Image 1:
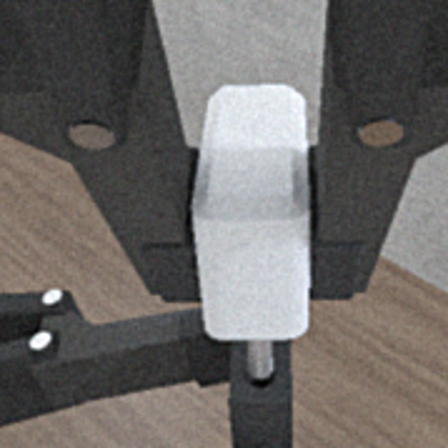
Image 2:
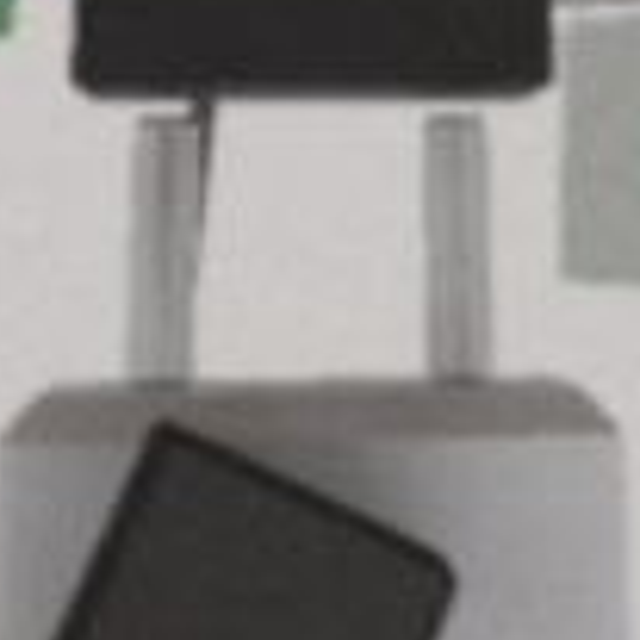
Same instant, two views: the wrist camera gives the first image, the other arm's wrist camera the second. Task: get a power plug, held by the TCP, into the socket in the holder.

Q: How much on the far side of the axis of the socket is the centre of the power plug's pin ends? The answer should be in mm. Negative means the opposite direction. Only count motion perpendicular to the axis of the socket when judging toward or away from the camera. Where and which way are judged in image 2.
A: 0.0
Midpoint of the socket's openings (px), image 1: (261, 337)
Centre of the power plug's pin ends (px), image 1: (261, 333)
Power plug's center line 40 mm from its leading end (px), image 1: (254, 162)
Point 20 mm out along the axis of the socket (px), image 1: (258, 261)
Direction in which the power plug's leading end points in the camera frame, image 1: [0.00, 0.79, 0.61]
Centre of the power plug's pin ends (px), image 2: (312, 116)
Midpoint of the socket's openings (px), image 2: (312, 95)
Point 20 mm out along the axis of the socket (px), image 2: (310, 420)
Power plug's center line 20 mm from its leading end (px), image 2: (310, 443)
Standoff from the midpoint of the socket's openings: 1.4 mm
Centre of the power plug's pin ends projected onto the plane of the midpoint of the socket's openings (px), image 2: (312, 95)
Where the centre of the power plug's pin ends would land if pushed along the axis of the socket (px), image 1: (261, 337)
